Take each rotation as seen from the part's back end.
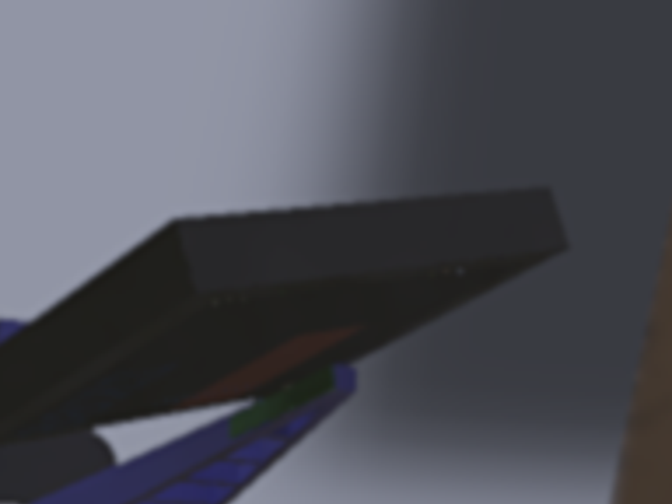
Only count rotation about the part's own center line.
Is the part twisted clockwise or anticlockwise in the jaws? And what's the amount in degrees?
16° clockwise
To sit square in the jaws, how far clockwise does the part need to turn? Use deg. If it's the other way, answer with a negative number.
-16
